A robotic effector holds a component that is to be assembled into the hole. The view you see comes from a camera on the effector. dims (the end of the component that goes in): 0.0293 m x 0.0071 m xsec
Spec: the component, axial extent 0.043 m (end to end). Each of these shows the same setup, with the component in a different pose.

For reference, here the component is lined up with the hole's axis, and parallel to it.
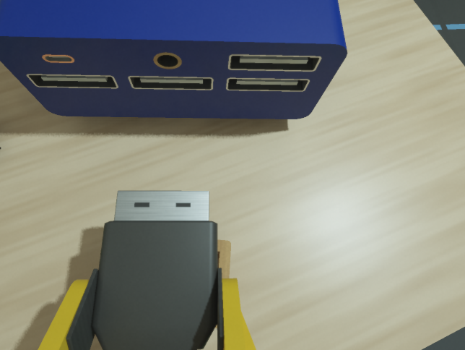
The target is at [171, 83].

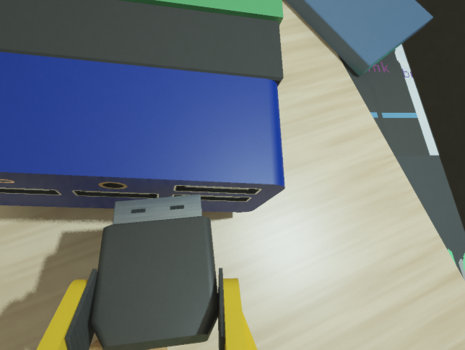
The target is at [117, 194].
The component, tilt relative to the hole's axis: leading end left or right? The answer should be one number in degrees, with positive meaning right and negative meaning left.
-2
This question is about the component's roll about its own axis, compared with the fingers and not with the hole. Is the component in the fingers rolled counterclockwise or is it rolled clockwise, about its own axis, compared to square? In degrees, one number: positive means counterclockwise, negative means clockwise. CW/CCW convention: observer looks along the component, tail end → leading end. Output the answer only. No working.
+1
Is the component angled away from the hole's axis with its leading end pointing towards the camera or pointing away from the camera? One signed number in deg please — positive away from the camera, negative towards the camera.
+21
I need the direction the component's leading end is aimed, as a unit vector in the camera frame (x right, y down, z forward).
[-0.12, -0.73, 0.68]
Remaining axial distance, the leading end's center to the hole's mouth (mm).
4.9 mm

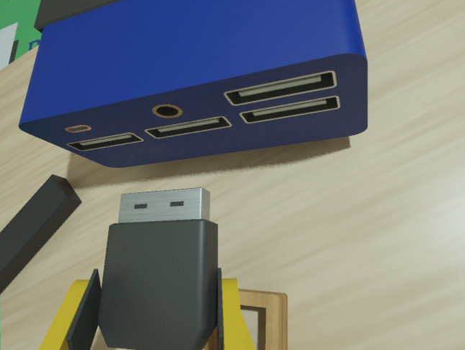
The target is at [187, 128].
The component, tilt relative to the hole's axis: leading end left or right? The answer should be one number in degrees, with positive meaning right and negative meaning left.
0
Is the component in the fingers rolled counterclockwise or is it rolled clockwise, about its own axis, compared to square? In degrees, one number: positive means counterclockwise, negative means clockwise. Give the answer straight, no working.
+22
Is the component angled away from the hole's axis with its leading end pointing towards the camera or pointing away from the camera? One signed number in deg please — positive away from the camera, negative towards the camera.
-1
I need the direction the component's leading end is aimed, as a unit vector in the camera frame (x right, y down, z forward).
[0.00, -0.93, 0.37]
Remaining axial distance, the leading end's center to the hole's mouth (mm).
23.5 mm

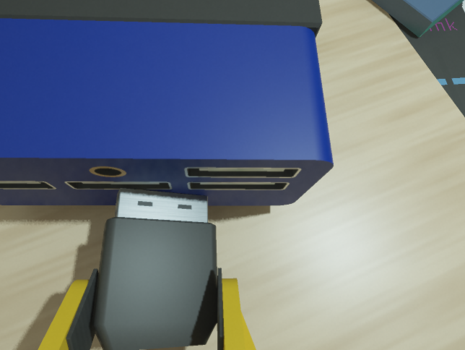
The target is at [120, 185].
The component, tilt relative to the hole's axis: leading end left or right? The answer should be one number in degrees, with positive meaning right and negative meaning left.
-1
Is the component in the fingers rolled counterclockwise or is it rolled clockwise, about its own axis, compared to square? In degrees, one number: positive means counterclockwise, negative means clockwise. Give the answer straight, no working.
-20
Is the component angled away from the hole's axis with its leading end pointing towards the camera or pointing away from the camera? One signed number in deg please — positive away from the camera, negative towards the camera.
+5
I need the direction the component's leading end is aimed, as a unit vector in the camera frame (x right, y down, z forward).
[-0.04, -0.88, 0.48]
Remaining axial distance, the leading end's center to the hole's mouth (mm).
0.5 mm

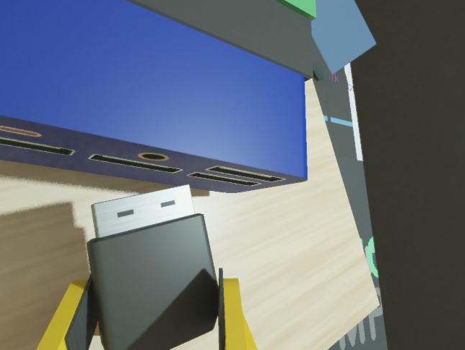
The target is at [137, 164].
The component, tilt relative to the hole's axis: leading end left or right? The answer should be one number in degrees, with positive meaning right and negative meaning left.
-17
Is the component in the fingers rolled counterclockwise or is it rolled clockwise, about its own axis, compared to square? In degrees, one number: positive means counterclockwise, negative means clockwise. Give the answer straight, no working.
-25
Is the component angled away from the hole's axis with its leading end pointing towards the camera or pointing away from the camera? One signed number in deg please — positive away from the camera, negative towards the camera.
-5
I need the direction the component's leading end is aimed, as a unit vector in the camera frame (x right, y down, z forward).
[-0.21, -0.96, 0.16]
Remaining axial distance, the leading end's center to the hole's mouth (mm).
11.1 mm

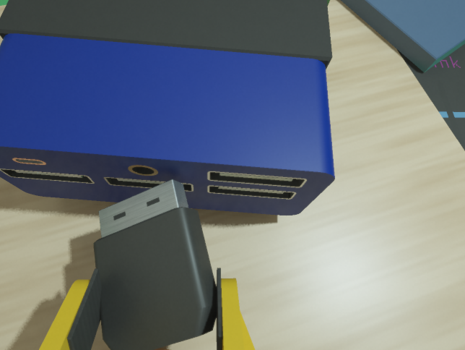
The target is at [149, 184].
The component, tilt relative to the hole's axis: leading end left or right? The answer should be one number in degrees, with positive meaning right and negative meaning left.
-19
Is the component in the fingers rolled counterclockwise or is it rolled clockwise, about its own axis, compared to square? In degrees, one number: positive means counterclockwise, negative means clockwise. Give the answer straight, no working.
+26
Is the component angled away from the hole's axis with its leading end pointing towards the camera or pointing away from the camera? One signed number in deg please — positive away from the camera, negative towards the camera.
+5
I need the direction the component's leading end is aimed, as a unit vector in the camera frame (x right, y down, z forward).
[-0.27, -0.86, 0.44]
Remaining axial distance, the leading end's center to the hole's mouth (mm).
6.5 mm

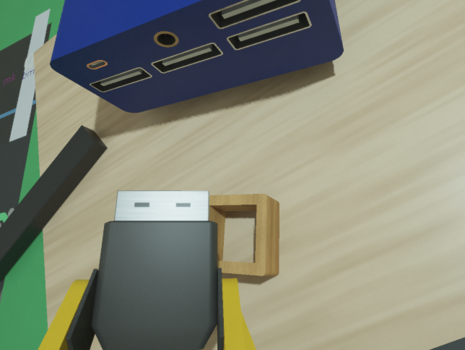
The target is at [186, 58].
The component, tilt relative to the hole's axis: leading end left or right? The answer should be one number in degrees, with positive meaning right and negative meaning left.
0
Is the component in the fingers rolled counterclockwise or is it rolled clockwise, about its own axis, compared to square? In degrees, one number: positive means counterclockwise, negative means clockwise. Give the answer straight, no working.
0
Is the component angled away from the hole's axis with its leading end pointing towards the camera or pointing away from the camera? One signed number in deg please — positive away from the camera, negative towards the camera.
0
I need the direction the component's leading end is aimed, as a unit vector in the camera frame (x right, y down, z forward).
[-0.01, -0.92, 0.39]
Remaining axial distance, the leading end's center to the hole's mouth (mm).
58.9 mm

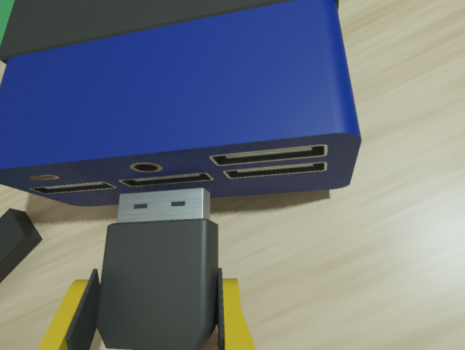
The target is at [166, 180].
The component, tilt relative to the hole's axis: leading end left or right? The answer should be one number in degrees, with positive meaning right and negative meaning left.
0
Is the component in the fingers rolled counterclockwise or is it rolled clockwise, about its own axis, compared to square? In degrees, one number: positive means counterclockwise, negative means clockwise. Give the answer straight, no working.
+18
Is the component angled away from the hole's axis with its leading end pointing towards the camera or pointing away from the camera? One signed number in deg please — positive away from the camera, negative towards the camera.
0
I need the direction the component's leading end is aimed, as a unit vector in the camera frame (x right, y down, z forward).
[-0.01, -0.92, 0.39]
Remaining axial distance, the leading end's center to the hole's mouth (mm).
4.5 mm
